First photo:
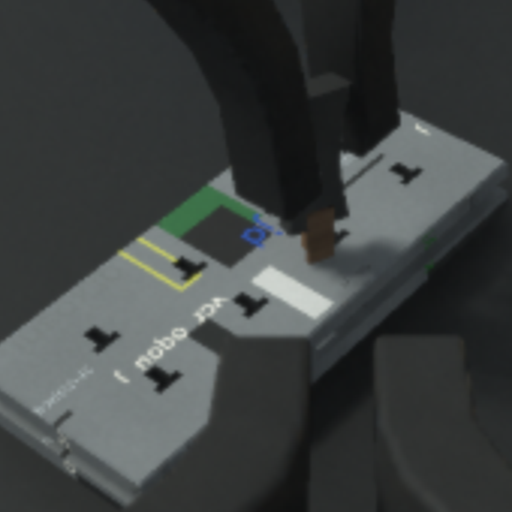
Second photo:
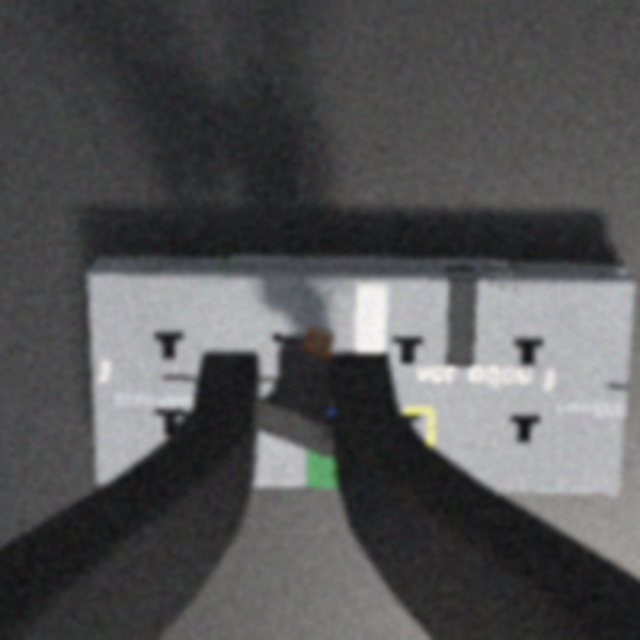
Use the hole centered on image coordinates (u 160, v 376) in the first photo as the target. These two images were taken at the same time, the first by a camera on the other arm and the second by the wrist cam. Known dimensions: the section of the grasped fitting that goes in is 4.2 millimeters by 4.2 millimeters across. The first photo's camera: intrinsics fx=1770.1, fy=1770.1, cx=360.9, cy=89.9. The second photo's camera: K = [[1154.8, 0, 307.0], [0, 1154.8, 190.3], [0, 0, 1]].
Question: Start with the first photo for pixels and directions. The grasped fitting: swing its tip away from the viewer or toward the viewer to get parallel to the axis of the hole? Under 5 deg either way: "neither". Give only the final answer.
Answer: neither
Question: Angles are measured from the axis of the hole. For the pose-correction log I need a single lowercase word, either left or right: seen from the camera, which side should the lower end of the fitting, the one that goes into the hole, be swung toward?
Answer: right
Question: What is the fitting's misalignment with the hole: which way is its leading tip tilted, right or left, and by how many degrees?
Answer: Left, 3.8 degrees
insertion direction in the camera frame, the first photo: [0.05, 0.78, 0.62]
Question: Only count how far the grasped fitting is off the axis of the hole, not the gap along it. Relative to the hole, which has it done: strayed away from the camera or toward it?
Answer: away
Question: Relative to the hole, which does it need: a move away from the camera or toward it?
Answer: toward
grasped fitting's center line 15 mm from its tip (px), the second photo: (305, 382)
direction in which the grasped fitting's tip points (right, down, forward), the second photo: [0.12, -0.23, 0.97]
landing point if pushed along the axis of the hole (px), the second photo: (317, 342)
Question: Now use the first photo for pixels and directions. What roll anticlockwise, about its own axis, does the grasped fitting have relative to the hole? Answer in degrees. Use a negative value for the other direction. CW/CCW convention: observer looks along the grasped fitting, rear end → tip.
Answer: -19.9
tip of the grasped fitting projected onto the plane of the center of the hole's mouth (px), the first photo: (314, 254)
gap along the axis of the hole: 0.3 mm
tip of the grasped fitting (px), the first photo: (314, 252)
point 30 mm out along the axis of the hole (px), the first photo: (131, 212)
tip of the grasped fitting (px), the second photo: (317, 342)
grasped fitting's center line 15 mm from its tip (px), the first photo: (314, 170)
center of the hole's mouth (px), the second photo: (528, 352)
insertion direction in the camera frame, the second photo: [0.04, -0.24, 0.97]
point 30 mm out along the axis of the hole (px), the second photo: (565, 445)
